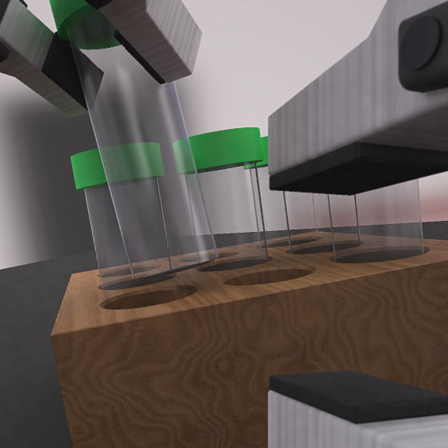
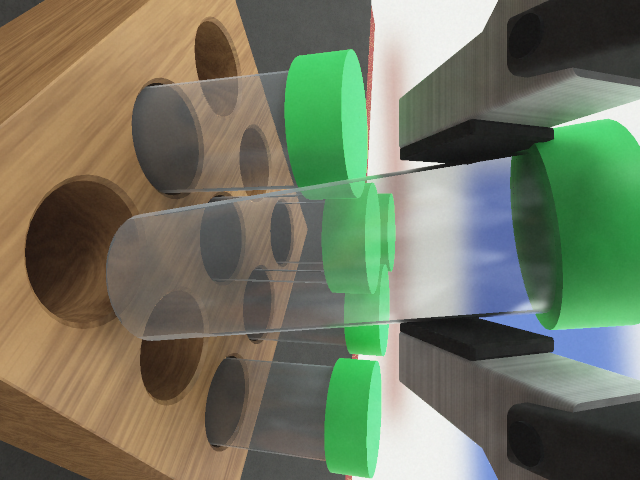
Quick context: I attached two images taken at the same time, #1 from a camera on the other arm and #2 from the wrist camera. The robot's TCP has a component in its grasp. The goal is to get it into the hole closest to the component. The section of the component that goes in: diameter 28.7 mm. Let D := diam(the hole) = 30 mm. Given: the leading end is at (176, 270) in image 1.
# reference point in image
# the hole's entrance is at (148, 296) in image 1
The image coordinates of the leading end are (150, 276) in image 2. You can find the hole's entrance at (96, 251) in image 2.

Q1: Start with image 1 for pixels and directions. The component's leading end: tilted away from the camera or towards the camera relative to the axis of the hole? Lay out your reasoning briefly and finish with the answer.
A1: If it were straight, the component would be seen about 82° from end-on
It's seen about 87° from end-on
Its rear end leans 87 - 82 = 5° away from the camera, so its leading end points towards the camera
Answer: Towards

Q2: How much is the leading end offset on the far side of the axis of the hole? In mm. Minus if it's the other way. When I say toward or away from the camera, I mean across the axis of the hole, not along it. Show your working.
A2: Image 1: leading end at (176, 270), hole at (148, 296)
Image 2: leading end at (150, 276), hole at (96, 251)
Let g be the gap along the axis, d the offset away from image 1's camera, and s the offset to the right in image 1
s ≈ 10.3 mm
In image 1 it looks 7.0 mm out along the axis: 0.98 g + 0.17 d - 0.01 s = 7.0
In image 2 it looks 5.6 mm across the axis (down is positive): -0.69 d + 0.73 s = 5.6
Solving: g = 6.8 mm, d = 2.8 mm
Answer: 2.8
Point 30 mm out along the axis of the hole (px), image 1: (132, 203)
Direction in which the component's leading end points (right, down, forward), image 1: [0.25, 0.96, 0.08]
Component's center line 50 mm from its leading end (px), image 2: (365, 251)
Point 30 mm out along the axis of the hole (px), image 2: (223, 252)
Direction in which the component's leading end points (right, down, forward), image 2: [-0.96, 0.12, 0.27]
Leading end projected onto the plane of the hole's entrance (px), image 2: (125, 275)
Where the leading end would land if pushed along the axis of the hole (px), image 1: (179, 290)

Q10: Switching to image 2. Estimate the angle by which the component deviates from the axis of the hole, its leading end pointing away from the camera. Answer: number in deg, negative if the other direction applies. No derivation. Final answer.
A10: 1

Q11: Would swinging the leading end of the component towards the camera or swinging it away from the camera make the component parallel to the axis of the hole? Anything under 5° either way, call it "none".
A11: none

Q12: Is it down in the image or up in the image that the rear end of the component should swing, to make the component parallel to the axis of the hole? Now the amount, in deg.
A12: Down, 7°

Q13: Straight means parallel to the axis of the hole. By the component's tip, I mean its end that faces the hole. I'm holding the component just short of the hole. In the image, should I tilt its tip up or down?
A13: Up
